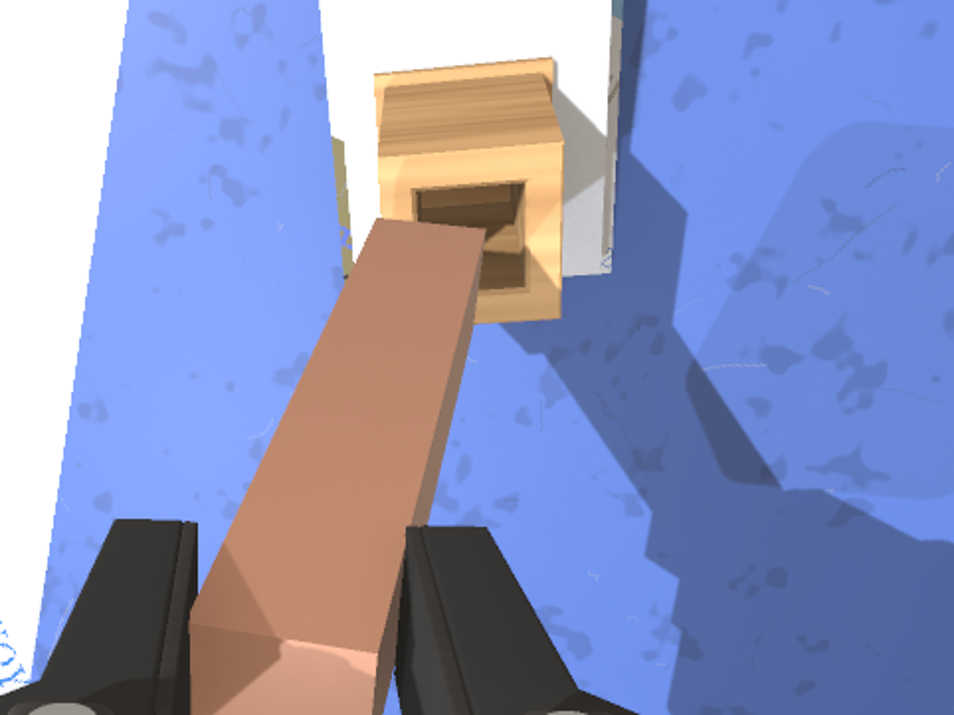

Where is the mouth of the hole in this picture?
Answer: [471, 241]
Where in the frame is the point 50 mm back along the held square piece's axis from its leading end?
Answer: [371, 435]
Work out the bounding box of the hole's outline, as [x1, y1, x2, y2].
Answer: [415, 184, 526, 296]
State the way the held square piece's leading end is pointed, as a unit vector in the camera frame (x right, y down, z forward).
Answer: [0.21, -0.58, 0.78]
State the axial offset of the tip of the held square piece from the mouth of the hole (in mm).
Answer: 11 mm
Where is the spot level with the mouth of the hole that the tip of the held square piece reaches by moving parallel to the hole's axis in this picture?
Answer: [425, 251]
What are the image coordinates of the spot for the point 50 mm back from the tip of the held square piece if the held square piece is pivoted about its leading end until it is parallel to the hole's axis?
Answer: [425, 433]
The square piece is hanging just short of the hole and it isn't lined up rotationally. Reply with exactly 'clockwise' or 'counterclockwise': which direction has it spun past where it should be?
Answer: clockwise
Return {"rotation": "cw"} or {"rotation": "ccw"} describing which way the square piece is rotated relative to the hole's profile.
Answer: {"rotation": "cw"}
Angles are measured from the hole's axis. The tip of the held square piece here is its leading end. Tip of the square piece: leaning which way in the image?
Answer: Right
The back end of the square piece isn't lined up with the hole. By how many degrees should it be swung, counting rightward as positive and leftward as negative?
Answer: +7.3°
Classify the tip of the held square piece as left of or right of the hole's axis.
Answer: Left
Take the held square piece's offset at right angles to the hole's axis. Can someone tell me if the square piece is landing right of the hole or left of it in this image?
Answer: It's landing left of it.
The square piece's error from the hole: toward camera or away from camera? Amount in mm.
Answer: Away from camera, 1 mm.
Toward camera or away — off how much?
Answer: 1 mm away from the camera.
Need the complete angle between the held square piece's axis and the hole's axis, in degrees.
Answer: 7.3°
